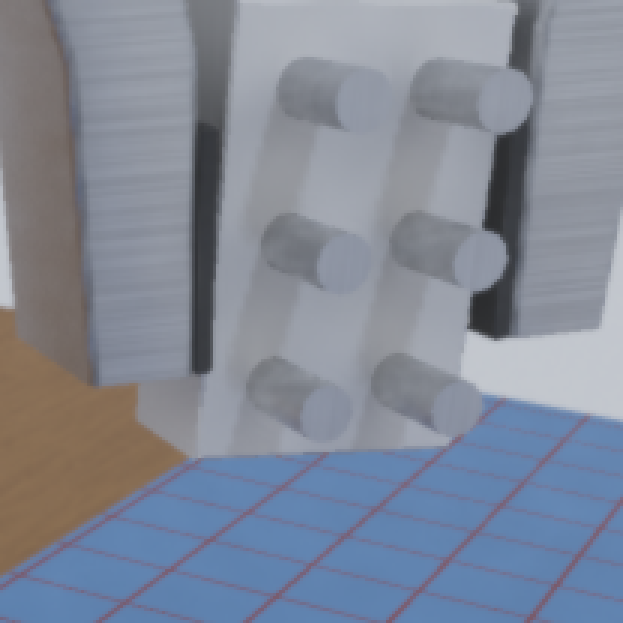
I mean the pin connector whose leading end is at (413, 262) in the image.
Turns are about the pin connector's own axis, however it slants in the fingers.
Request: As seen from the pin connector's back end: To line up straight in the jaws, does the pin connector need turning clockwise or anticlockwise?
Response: Clockwise

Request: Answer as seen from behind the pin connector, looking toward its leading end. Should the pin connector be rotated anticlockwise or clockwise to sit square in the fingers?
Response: Clockwise
